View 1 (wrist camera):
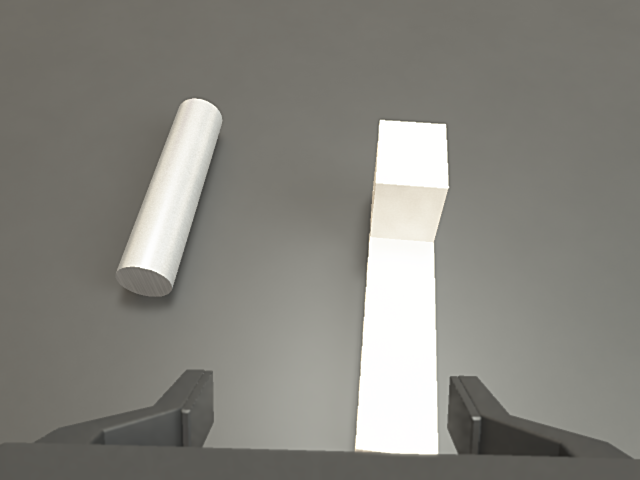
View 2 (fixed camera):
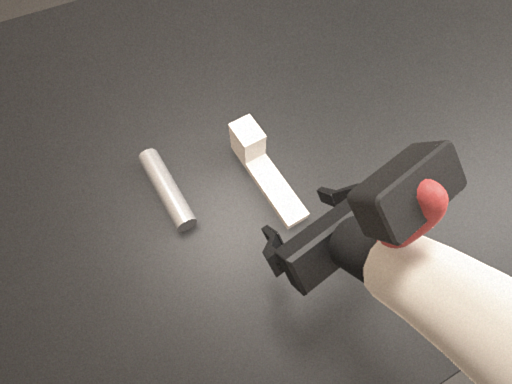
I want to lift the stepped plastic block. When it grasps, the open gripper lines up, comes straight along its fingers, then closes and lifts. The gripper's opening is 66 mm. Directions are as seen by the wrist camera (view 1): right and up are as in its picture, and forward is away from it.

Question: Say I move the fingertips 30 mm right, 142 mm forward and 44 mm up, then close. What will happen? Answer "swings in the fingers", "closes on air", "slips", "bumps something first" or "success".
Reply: success

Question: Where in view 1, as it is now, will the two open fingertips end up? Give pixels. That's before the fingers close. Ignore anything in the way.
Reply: (319, 241) and (441, 243)

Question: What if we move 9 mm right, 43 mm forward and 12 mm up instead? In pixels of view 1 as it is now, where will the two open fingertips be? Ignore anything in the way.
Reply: (262, 328) and (445, 332)

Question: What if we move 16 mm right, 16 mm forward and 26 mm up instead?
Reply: (274, 297) and (486, 301)

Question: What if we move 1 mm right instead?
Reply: (218, 396) and (452, 402)
